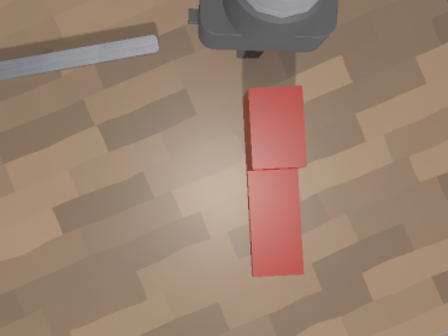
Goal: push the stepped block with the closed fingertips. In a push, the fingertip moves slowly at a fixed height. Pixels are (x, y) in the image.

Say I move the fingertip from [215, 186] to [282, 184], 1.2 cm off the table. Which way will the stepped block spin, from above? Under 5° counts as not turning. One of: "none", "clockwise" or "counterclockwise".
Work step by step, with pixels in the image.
In the image, it goes mostly right.
The center of mass is at [273, 152].
The push's line passes below the center of mass.
Pushing right, below the center of mass, turns it counterclockwise.
Answer: counterclockwise
